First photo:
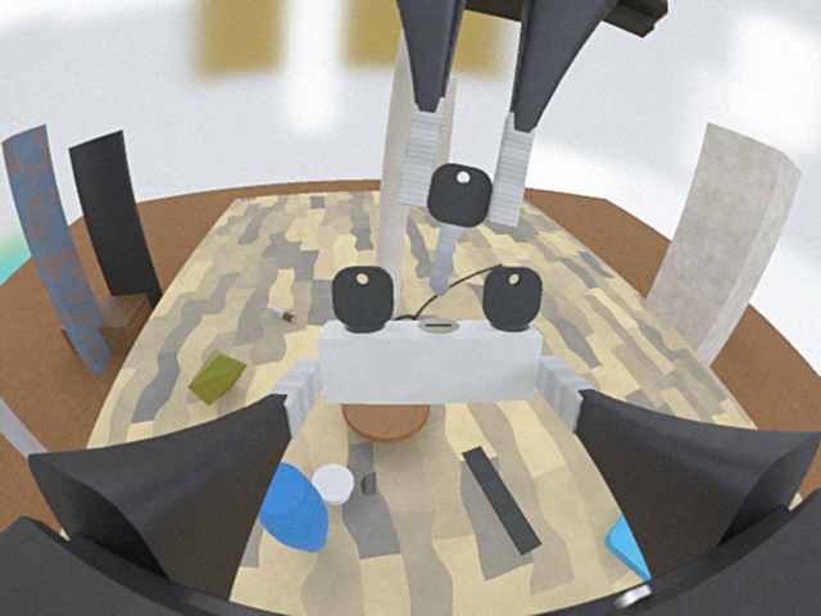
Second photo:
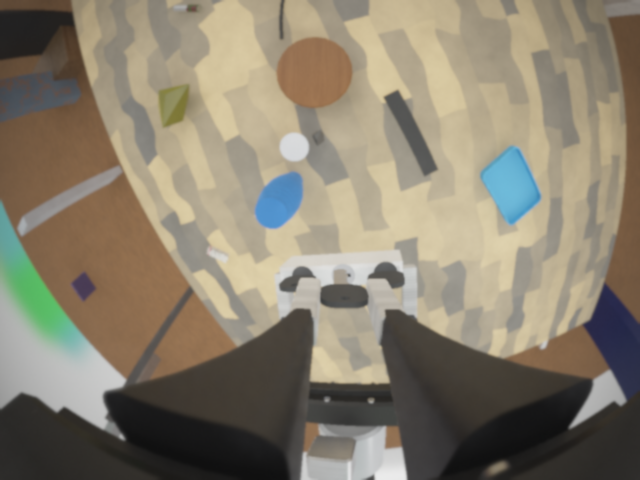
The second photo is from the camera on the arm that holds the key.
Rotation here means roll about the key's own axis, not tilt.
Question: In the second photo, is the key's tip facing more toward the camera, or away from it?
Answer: away
